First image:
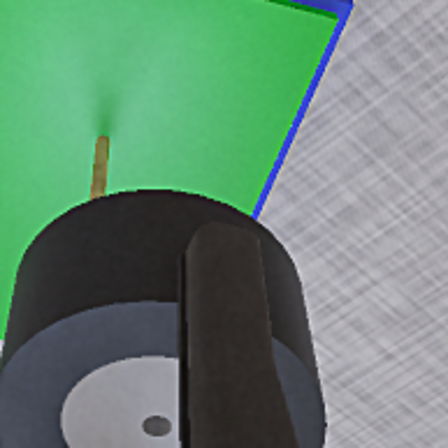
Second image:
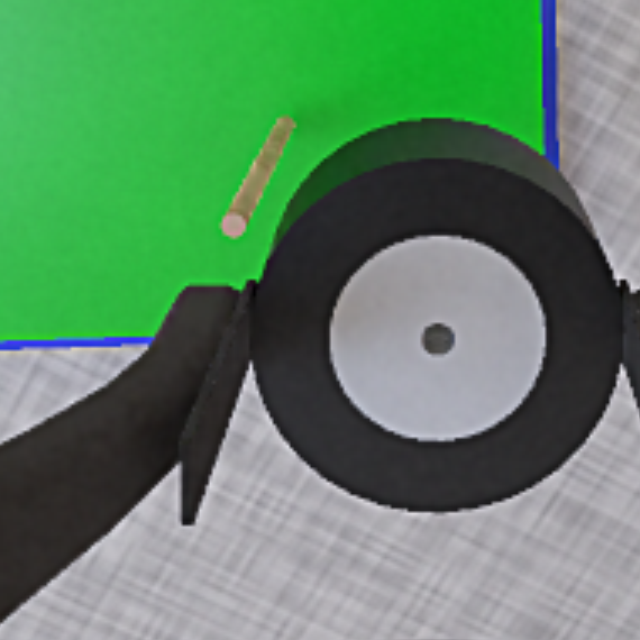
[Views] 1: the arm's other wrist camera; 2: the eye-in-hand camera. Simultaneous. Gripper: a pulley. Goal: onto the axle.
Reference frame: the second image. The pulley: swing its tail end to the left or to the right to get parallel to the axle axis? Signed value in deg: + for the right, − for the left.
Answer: -1.2
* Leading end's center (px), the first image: [157, 298]
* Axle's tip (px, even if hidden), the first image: [80, 366]
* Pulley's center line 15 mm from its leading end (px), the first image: [157, 394]
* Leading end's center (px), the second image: [435, 277]
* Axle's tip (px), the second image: [233, 225]
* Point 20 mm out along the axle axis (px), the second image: [205, 280]
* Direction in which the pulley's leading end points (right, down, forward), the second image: [-0.04, -0.16, 0.99]
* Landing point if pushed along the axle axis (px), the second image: [435, 258]
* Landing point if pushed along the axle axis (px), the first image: [157, 261]
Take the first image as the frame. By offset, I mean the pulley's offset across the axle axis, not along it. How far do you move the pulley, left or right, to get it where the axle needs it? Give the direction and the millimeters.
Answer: 11.0 mm left
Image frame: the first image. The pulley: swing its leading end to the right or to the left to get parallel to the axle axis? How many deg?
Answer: Right, 0.5 degrees
